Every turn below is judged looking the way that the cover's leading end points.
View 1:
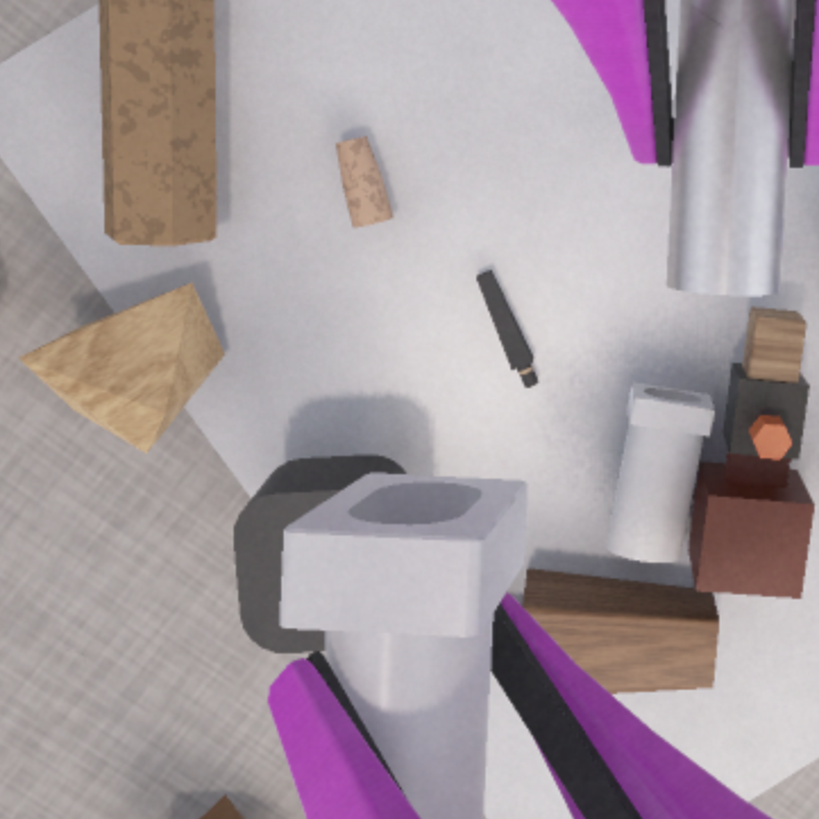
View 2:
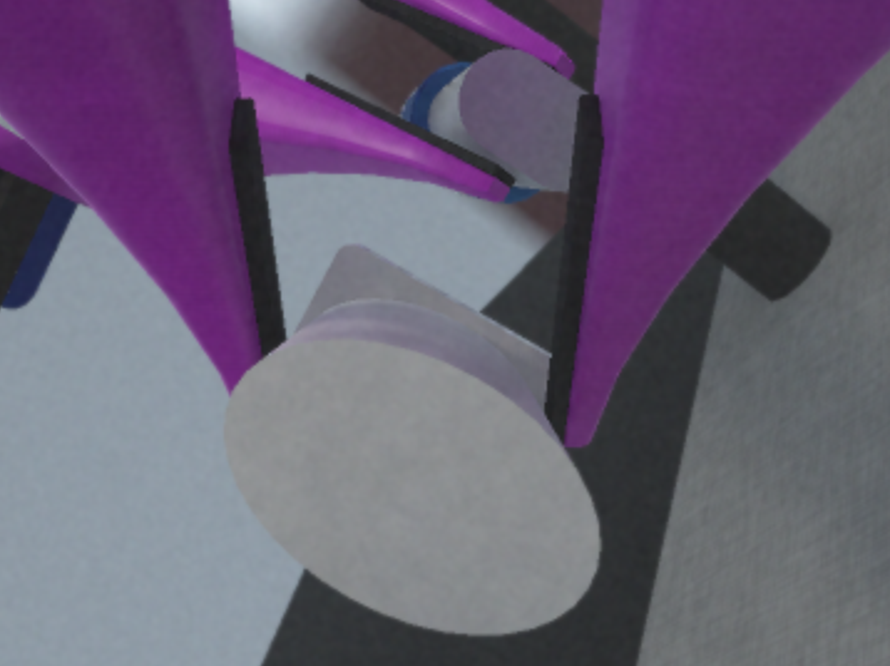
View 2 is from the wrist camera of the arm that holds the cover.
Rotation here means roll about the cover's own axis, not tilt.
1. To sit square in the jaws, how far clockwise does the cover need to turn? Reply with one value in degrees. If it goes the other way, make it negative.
-30
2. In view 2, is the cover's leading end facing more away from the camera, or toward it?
away
